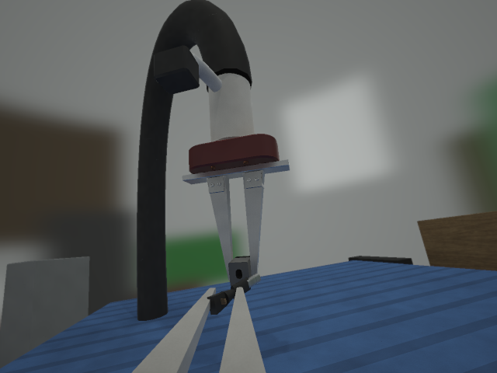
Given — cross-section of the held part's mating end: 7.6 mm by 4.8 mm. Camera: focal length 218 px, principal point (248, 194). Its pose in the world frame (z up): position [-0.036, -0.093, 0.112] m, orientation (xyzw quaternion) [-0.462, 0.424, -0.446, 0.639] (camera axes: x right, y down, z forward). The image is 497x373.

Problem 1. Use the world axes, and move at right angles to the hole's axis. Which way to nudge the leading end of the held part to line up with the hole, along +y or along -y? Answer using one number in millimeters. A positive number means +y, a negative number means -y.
+18.2

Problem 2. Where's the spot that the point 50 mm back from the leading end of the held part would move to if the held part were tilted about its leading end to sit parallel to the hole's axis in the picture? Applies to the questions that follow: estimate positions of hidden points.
(244, 302)

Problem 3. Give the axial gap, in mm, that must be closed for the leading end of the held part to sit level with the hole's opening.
2.6 mm

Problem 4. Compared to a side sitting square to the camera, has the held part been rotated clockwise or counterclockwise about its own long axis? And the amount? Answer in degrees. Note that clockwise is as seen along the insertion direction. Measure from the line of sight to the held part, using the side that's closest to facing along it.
Can't tell exactly from this view: probably between 44 degrees clockwise and 14 degrees clockwise. I'd look again from closer, or from another side.

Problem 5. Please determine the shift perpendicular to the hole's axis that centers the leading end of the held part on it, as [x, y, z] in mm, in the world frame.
[-0.6, 18.2, 3.8]

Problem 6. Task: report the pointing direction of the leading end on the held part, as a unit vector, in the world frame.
[0.93, -0.34, 0.10]

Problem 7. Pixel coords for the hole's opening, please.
(238, 274)

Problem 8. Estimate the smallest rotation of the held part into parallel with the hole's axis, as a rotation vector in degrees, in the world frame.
[-3, -2, 20]

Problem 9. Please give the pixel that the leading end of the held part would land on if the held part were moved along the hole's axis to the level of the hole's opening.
(258, 276)

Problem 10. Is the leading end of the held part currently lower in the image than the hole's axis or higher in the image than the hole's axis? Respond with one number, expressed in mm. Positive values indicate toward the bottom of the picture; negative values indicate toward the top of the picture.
+0.7

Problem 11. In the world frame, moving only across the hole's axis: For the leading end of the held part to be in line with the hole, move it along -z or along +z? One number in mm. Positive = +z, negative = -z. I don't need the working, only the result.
+3.8

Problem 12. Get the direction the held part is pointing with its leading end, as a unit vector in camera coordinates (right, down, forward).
[0.54, 0.01, 0.84]

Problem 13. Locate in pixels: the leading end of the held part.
(258, 277)

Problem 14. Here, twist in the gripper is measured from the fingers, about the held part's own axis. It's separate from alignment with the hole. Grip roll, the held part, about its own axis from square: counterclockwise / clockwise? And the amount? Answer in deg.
Hard to tell from this view: probably between 6 degrees counterclockwise and 36 degrees counterclockwise. I'd look again from closer, or from another side.

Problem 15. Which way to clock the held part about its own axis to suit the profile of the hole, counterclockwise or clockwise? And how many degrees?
Can't tell exactly from this view: somewhere between 37 degrees clockwise and 7 degrees clockwise. A closer look or another angle would help.

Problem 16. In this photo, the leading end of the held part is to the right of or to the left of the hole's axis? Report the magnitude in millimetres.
Right, 18.6 mm

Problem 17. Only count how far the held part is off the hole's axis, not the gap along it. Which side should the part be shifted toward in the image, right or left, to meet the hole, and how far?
Left, 18.6 mm

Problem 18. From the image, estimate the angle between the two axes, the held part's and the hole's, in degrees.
20 degrees

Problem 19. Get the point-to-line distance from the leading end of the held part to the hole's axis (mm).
18.6 mm
